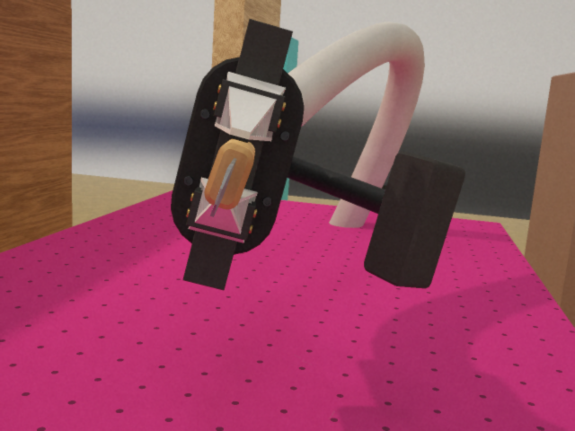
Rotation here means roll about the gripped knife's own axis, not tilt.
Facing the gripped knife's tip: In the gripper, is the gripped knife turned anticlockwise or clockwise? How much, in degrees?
clockwise, 5°
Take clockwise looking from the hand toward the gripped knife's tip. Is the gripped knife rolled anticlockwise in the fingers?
yes
